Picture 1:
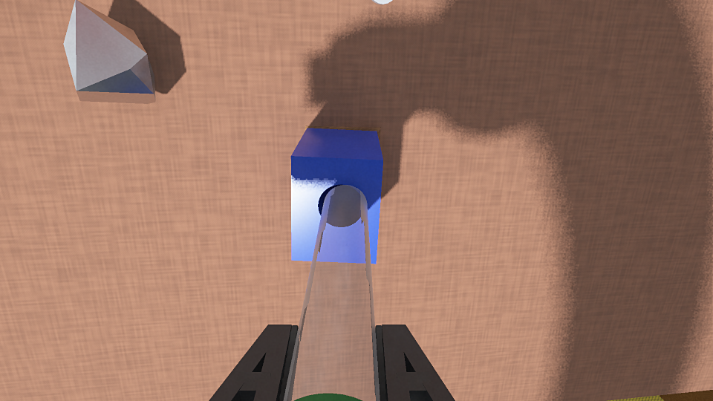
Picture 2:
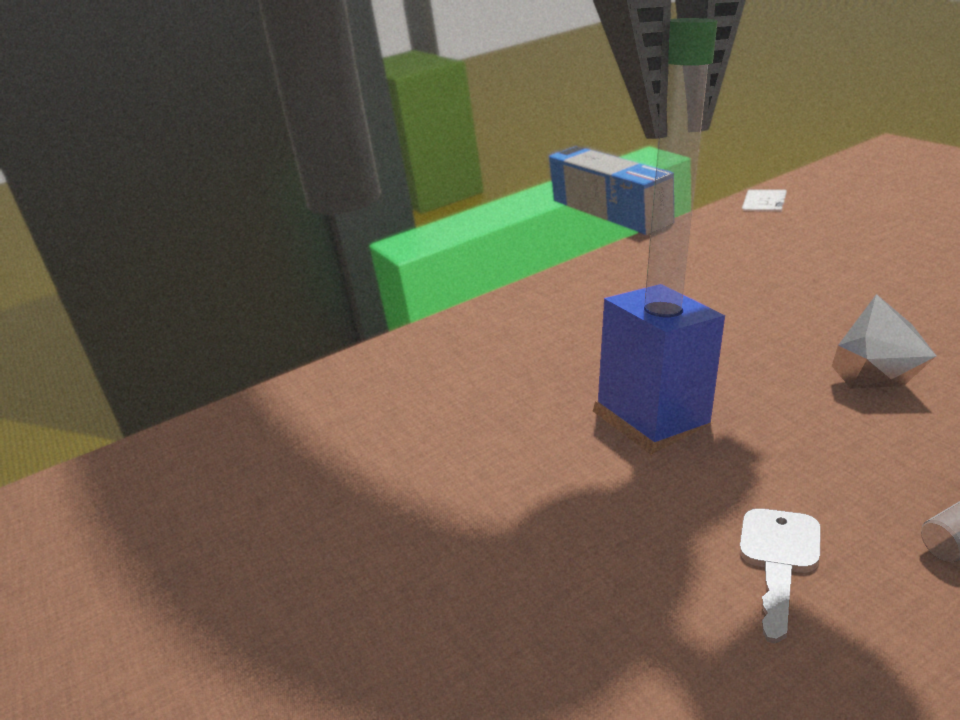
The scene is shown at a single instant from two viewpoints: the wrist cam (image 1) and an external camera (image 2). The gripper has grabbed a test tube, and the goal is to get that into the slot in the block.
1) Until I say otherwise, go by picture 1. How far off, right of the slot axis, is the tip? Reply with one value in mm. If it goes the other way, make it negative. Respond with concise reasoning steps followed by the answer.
Tip at (345, 204), slot at (340, 206)
Gap along the axis ≈ 1.1 mm
Pushed straight in, it lands at (345, 203)
Its miss has a component of 4.5 px right
Scale that way ≈ 2.88 px/mm
Offset = 4.5 / 2.88 = 1.6 mm
So: 1.6

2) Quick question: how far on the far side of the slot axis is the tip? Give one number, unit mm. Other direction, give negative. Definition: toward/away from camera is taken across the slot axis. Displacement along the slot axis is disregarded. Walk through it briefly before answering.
Picture 1: tip at (345, 204), slot at (340, 206)
Picture 2: tip at (662, 308), slot at (663, 309)
Let g be the gap along the axis, d the offset away from picture 1's camera, and s the offset to the right in picture 1
s ≈ 1.6 mm
In picture 1 it looks -0.8 mm out along the axis: 0.36 g + 0.93 d - 0.01 s = -0.8
In picture 2 it looks 0.2 mm out along the axis: 0.92 g + 0.3 d - 0.26 s = 0.2
Solving: g = 1.1 mm, d = -1.3 mm
So: -1.3

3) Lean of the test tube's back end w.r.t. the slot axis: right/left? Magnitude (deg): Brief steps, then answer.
Tip at (345, 204)
50 mm back along its center line: (340, 279)
If it were straight, that would be at (340, 279)
The difference has a component of 0.0 px left
At about 4.24 px/mm, that's 0.0 / 4.24 = 0.0 mm
Its back end leans asin(0.0 / 50) = 0° that way
So: 0 deg

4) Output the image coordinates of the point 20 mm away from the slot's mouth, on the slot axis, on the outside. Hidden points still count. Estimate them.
(338, 229)

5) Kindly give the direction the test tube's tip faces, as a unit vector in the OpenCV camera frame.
[0.00, -0.34, 0.94]

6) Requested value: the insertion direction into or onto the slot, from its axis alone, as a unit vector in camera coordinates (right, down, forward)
[0.00, -0.34, 0.94]

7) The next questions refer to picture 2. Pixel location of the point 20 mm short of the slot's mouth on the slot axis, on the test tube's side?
(668, 263)

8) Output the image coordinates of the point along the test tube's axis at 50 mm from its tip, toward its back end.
(674, 187)

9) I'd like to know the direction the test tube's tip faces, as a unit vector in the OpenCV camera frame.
[0.01, 0.89, 0.46]

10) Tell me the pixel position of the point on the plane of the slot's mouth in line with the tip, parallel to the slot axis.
(662, 311)
